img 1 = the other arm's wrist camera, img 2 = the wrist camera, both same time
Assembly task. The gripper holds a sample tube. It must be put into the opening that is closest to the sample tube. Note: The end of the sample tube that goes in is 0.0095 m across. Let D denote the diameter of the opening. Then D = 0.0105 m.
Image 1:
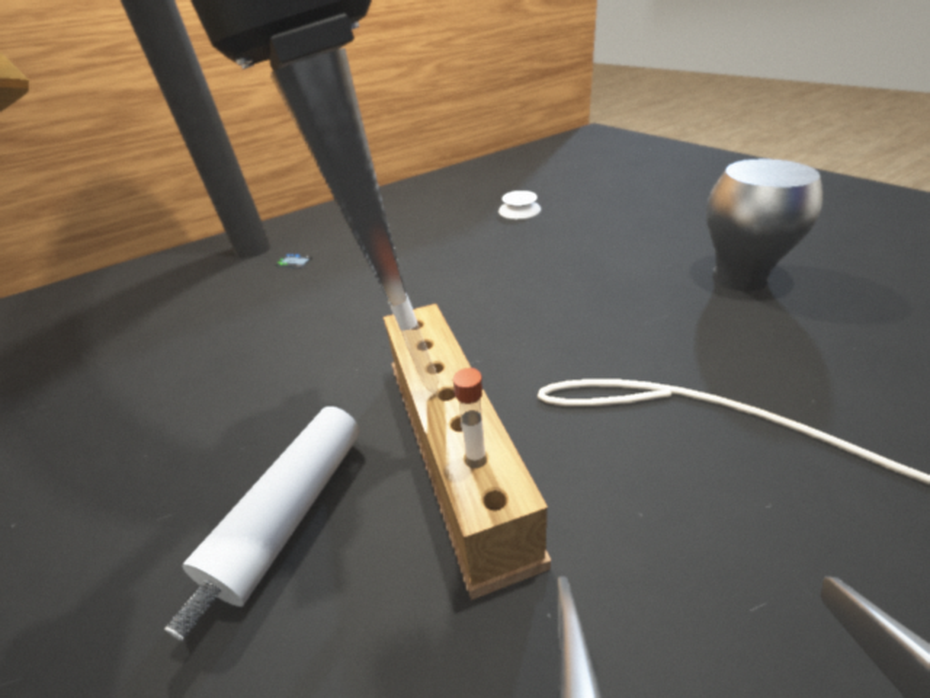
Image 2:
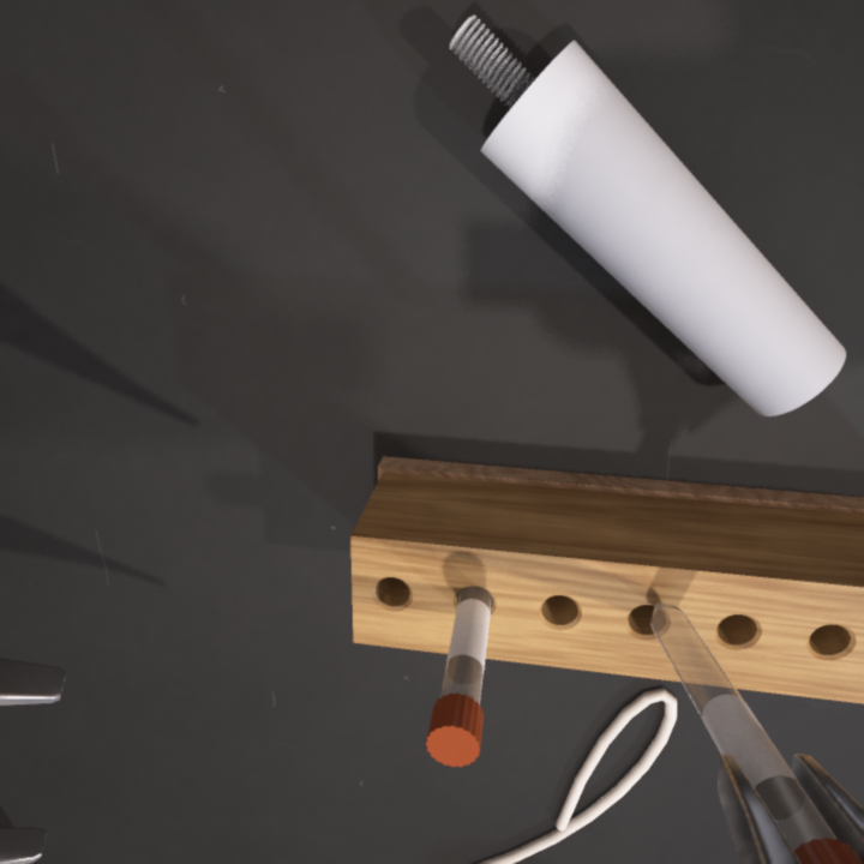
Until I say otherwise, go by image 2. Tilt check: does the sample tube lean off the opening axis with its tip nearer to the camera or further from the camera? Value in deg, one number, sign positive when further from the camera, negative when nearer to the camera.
6
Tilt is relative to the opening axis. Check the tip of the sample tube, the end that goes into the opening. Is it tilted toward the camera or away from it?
Away from it
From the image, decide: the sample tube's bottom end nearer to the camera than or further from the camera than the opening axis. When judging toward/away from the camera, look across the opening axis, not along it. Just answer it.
Nearer
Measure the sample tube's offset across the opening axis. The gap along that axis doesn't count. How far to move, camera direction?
4.8 mm away from the camera.
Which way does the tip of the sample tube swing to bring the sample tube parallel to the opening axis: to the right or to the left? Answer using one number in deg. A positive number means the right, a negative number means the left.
9
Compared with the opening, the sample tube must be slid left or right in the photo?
Left
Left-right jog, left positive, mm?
4.1 mm
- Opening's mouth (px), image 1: [446, 393]
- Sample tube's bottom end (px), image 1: [435, 393]
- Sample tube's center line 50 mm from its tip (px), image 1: [405, 318]
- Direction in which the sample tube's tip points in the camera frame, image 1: [0.26, 0.80, 0.54]
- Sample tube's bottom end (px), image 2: [659, 606]
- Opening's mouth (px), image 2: [647, 622]
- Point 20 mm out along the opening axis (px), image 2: [658, 672]
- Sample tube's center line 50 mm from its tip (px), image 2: [733, 727]
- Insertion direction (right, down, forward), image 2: [0.14, -0.38, 0.91]
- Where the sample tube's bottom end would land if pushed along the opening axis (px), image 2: [659, 605]
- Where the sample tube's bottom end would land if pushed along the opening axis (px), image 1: [435, 393]
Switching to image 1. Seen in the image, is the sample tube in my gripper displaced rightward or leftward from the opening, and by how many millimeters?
Leftward, 6.2 mm
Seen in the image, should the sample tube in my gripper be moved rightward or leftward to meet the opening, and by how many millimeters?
Rightward, 6.2 mm
